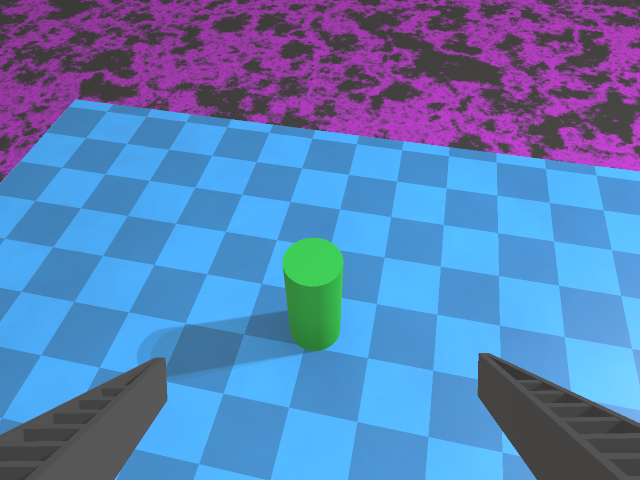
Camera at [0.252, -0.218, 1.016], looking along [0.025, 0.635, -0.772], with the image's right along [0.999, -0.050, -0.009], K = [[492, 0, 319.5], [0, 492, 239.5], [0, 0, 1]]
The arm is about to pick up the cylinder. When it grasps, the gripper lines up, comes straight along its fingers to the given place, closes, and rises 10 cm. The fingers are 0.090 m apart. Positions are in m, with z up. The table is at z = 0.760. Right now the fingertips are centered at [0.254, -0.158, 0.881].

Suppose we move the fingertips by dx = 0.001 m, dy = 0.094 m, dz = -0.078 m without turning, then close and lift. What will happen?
It's held firmly, and lifts cleanly.

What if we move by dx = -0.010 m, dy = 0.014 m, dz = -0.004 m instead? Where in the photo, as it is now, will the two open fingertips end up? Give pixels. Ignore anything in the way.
[145, 343] and [433, 339]

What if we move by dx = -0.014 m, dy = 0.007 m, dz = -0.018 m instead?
[140, 383] and [415, 379]

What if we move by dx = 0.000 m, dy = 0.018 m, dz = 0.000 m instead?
[175, 323] and [463, 319]

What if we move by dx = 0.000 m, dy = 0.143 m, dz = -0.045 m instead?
[225, 163] and [391, 161]

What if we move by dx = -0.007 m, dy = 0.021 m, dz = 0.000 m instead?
[153, 316] and [438, 312]

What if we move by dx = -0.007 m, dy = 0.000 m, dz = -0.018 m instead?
[158, 403] and [442, 399]

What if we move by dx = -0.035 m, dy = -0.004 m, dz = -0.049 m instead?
[99, 450] and [350, 447]
